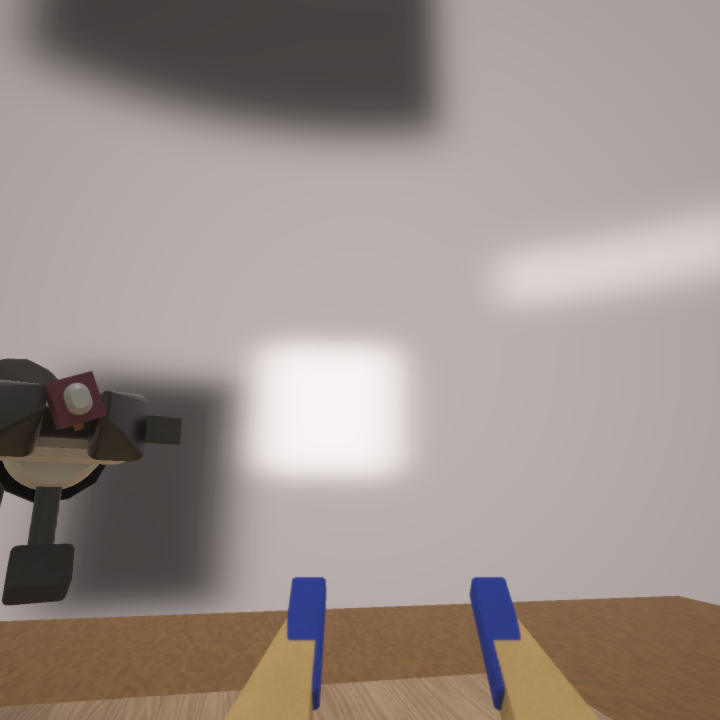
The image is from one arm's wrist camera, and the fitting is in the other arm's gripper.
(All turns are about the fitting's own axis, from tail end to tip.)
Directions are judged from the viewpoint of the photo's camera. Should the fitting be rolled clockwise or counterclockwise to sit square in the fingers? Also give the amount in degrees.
Clockwise, 24°

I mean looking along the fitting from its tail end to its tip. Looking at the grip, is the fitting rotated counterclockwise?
No

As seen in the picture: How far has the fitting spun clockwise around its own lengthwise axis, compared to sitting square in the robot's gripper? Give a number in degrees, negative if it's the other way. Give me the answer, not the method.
-24
